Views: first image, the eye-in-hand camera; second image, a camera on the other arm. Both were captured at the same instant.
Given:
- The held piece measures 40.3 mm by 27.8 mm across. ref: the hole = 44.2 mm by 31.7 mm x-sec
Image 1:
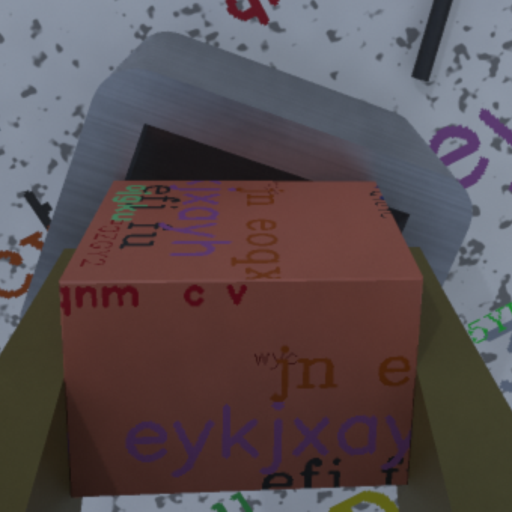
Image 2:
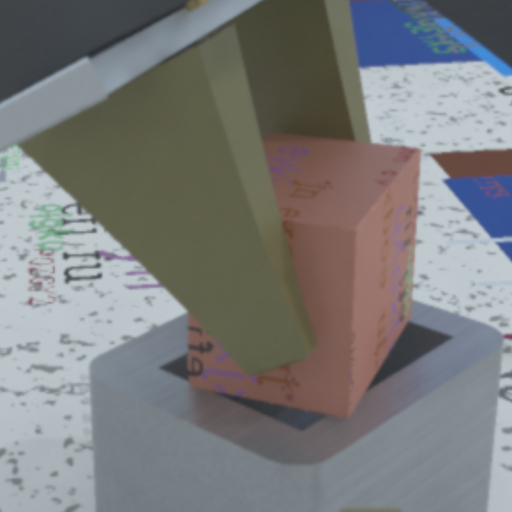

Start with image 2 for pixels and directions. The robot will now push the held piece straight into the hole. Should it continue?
Not yet. Twist the held piece 19° clockwise, as seen from its back end. Then slide it straight in.
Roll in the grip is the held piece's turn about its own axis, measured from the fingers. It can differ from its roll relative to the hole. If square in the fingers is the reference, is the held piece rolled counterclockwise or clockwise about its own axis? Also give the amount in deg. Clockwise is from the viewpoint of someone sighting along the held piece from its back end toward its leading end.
0°
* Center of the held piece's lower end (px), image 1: (245, 263)
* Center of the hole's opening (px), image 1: (246, 259)
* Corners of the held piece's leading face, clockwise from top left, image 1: (114, 180), (375, 180), (366, 338), (119, 343)
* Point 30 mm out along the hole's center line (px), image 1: (245, 368)
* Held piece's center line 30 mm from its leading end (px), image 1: (244, 374)
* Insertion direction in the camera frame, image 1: [-0.09, -0.23, 0.97]
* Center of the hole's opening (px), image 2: (307, 352)
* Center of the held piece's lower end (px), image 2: (304, 350)
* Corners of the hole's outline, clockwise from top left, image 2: (157, 368), (312, 288), (454, 336), (302, 431)
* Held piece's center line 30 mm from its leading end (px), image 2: (308, 192)
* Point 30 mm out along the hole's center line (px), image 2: (312, 194)
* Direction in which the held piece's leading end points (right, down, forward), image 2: [0.05, 0.92, 0.40]
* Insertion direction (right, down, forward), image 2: [0.05, 0.92, 0.40]
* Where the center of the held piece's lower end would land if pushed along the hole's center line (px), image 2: (304, 351)
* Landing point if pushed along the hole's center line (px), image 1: (245, 262)
